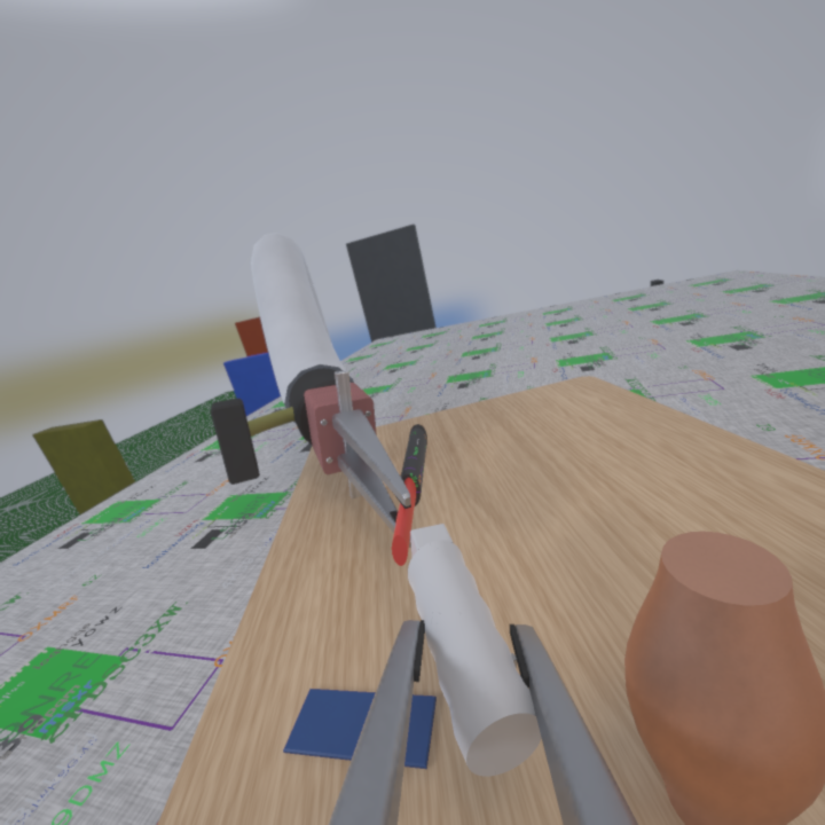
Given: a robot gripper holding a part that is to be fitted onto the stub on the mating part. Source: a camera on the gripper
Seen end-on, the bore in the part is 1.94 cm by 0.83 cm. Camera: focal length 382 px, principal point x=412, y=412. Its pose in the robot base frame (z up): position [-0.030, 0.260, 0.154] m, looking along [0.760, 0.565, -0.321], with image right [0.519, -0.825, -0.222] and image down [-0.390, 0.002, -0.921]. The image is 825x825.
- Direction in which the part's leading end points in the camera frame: [-0.24, -0.38, 0.89]

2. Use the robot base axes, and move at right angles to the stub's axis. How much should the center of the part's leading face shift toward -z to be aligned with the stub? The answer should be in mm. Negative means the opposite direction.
+2
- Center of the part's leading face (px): x=428, y=549

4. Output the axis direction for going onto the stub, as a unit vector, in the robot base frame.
[0.89, 0.45, 0.02]

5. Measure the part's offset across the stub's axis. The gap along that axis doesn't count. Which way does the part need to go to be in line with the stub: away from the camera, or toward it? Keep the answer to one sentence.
It needs to go away from the camera.

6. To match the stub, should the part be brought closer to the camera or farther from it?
Farther
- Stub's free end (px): x=399, y=550
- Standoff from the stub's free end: 4 mm
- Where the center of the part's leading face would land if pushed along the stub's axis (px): x=428, y=543
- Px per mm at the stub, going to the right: 2.0

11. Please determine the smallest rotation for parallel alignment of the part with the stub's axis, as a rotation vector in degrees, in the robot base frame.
[-2, 5, -18]
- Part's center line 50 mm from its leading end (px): x=466, y=647

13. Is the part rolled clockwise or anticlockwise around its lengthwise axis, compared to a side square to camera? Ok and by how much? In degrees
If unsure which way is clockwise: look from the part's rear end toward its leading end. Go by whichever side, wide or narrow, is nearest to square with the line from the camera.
Clockwise, 15°
